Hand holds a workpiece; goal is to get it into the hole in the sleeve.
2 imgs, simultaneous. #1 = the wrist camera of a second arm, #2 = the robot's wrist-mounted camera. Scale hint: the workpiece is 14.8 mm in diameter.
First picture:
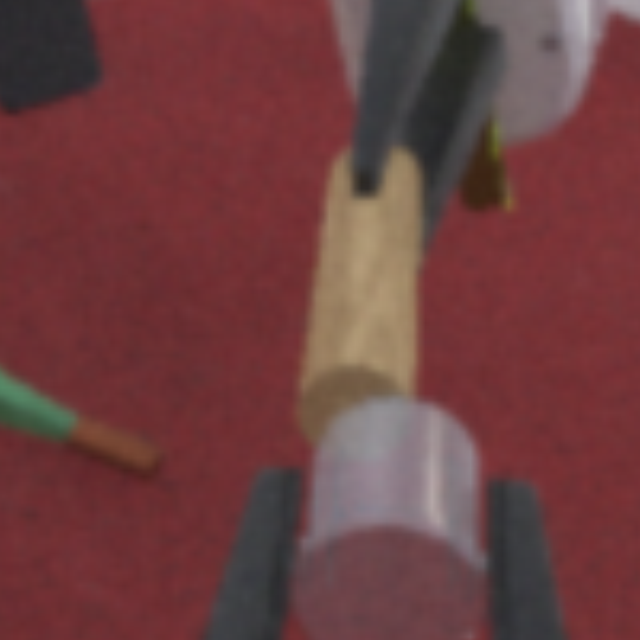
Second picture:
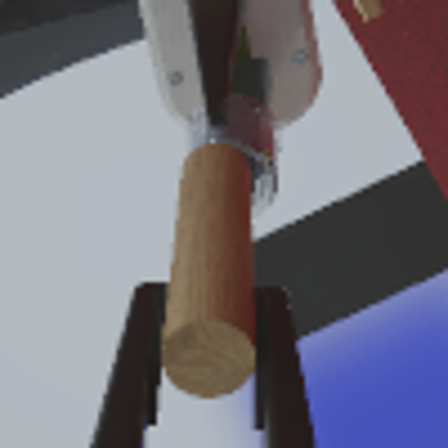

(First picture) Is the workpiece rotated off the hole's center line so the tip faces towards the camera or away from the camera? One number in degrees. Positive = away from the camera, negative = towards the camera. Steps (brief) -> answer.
Tip at [355, 414]
50 mm back along its center line: [370, 239]
If it were straight, that would be at [370, 239]
The difference has a component of 0.0 px towards the camera
At about 5.73 px/mm, that's 0.0 / 5.73 = 0.0 mm
Its tail end leans asin(0.0 / 50) = 0° that way
Final answer: 0
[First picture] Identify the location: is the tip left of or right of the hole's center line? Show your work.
Tip at [355, 414], hole at [396, 463]
Gap along the axis ≈ 6.7 mm
Pushed straight in, it lands at [352, 443]
Its miss has a component of 45.5 px left
Scale that way ≈ 7.96 px/mm
Offset = 45.5 / 7.96 = 5.7 mm
Final answer: left
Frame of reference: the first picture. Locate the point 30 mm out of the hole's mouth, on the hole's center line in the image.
[402, 343]
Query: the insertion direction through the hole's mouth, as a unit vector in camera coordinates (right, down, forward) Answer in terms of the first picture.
[-0.10, 0.53, -0.84]
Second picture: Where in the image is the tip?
[215, 175]
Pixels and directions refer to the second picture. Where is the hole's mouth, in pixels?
[232, 183]
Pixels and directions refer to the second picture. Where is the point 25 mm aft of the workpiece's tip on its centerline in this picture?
[213, 227]
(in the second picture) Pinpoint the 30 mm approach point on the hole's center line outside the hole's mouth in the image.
[232, 246]
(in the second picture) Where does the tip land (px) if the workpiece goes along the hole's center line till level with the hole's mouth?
[216, 162]
